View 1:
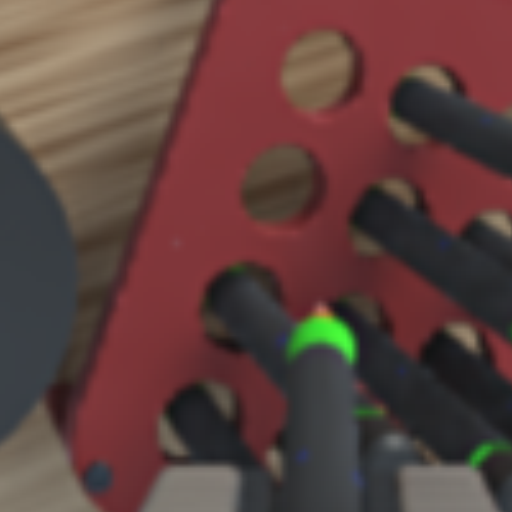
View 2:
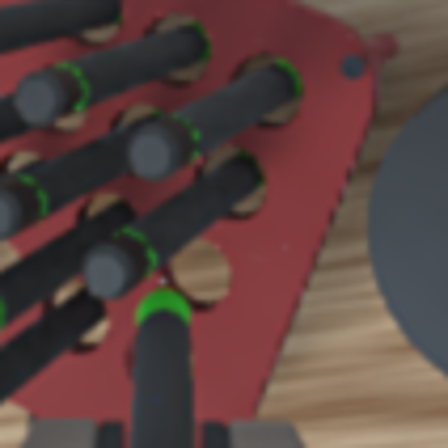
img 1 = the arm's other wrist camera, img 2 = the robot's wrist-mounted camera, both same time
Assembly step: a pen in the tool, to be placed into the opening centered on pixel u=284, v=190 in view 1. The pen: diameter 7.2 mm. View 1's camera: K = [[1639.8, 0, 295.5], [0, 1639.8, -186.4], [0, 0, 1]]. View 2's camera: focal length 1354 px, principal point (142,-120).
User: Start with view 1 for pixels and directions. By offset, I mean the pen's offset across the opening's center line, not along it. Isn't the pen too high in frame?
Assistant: No
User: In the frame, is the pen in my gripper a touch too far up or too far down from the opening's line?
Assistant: down
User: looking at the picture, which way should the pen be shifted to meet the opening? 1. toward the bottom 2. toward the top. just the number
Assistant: 2
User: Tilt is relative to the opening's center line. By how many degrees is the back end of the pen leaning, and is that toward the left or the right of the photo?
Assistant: 19°, toward the left.
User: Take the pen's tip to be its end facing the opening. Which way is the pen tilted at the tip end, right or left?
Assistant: Right
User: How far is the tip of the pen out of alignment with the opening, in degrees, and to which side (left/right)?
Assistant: 19 degrees, right
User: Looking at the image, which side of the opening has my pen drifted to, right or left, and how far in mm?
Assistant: Left, 4 mm
